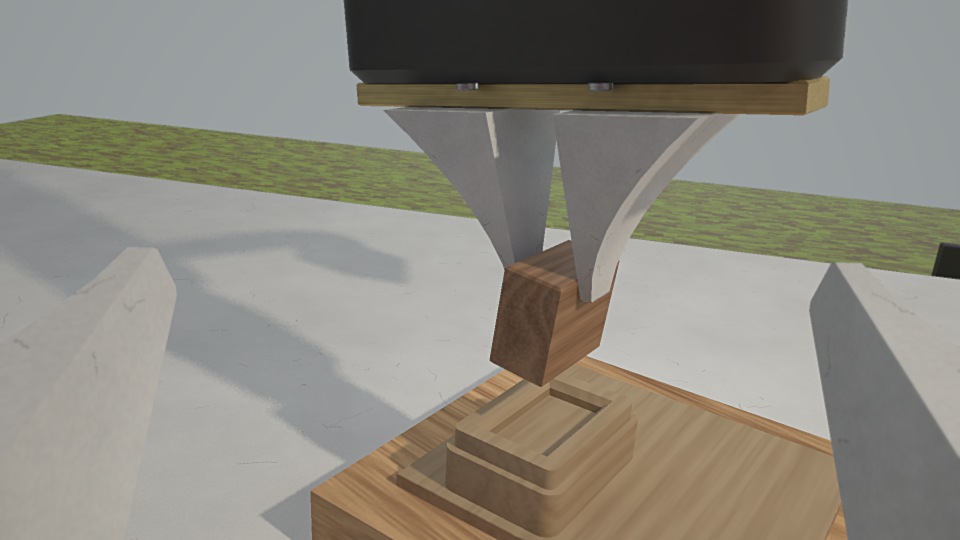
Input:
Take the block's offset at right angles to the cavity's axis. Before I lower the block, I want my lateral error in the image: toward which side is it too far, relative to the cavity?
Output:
The left.
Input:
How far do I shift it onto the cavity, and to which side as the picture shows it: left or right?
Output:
1.8 mm to the right
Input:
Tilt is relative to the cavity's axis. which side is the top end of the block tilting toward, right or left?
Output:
right
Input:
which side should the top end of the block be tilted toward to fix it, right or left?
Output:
left
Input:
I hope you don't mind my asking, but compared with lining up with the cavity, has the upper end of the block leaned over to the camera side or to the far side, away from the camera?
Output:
Camera side
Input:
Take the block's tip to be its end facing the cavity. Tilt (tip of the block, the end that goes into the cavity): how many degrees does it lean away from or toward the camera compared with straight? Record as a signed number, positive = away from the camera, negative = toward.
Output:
3.1°
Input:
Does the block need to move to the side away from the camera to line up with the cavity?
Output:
No
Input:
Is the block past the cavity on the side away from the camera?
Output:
Yes
